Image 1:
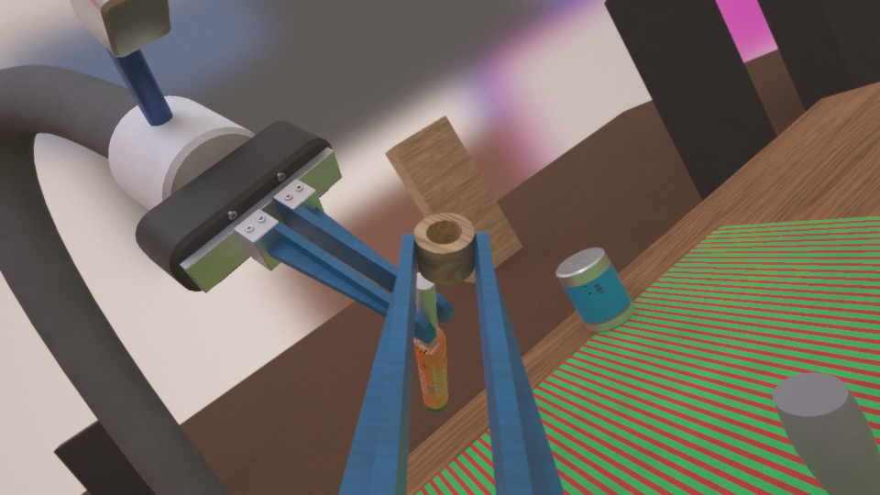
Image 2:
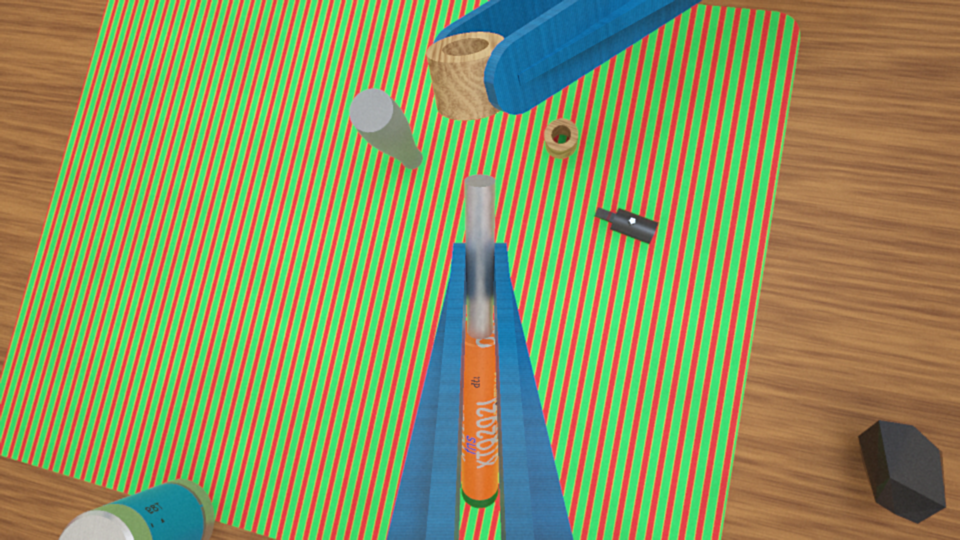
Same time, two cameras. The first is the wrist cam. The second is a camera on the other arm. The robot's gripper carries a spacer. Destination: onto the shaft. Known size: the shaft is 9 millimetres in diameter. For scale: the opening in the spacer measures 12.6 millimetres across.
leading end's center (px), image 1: (446, 264)
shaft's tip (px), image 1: (423, 280)
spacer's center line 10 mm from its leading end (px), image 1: (445, 244)
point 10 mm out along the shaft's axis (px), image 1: (422, 266)
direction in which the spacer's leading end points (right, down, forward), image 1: [0.06, 0.73, 0.68]
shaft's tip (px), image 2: (479, 180)
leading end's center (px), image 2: (473, 103)
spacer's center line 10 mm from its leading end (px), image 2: (468, 68)
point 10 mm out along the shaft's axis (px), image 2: (479, 147)
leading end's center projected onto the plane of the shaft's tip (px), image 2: (474, 166)
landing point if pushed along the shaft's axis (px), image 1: (447, 290)
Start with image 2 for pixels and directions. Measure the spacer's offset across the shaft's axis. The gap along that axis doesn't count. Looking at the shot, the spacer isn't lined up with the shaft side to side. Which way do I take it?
Right
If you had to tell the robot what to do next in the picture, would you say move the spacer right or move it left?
I'd say move it right.
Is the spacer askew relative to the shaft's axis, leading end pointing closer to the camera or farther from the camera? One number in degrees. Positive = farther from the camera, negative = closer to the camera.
8
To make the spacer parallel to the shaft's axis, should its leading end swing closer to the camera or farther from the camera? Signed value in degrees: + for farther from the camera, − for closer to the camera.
-8
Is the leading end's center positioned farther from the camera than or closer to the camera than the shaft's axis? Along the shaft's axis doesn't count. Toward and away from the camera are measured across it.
farther
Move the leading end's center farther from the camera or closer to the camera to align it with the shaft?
closer
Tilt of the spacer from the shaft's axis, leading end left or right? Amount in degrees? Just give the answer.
8° right
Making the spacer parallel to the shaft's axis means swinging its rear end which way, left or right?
right
